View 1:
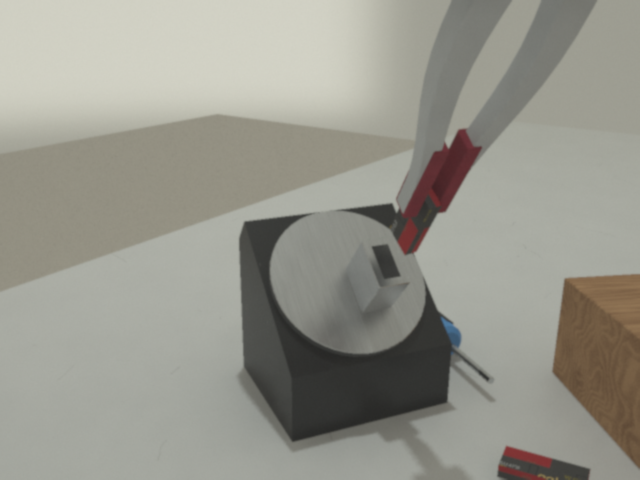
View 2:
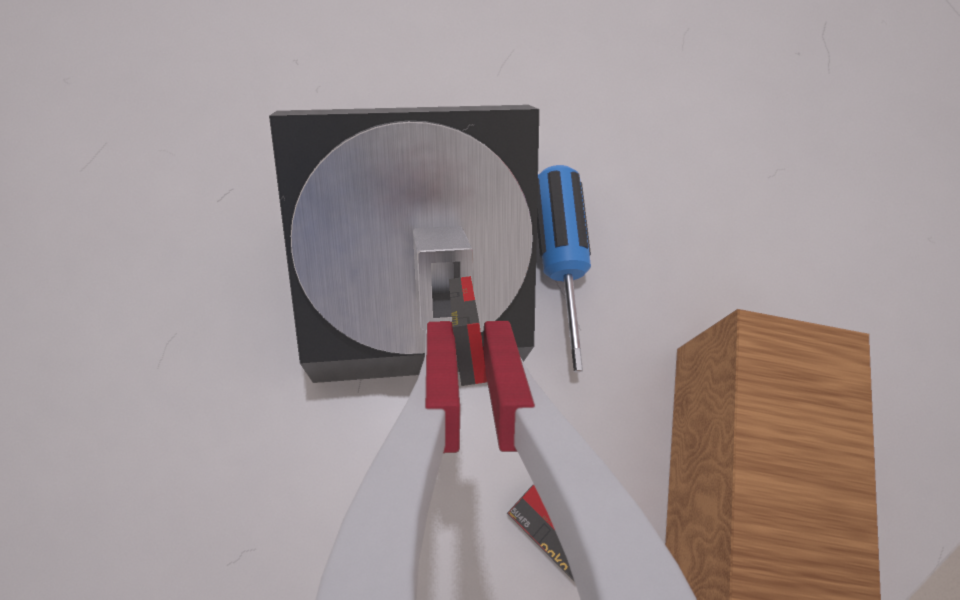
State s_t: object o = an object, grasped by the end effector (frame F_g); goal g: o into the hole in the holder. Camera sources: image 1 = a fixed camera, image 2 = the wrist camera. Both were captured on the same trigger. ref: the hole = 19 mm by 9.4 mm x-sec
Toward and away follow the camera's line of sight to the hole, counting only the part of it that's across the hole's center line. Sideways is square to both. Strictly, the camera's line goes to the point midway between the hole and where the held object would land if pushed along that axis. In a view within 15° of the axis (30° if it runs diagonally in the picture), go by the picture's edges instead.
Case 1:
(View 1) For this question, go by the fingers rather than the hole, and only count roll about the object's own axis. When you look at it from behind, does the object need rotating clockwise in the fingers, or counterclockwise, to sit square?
clockwise
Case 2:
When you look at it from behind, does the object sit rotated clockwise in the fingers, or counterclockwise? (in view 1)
counterclockwise
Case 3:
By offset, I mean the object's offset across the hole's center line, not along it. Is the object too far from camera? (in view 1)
Yes
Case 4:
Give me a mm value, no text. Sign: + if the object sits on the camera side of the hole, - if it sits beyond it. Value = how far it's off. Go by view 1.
-3.9
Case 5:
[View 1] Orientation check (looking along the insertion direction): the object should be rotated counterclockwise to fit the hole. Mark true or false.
False
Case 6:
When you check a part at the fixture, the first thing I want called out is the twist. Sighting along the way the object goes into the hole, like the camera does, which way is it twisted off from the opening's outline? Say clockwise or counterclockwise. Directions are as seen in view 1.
counterclockwise
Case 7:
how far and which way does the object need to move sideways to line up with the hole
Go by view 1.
1.0 mm left
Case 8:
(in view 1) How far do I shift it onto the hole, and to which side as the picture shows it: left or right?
1.0 mm to the left
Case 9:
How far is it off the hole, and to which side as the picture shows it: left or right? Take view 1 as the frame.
1.0 mm to the right
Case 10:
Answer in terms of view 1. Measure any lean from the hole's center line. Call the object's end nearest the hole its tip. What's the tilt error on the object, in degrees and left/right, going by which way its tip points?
4.3° right
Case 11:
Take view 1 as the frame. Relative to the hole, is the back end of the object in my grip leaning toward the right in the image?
No
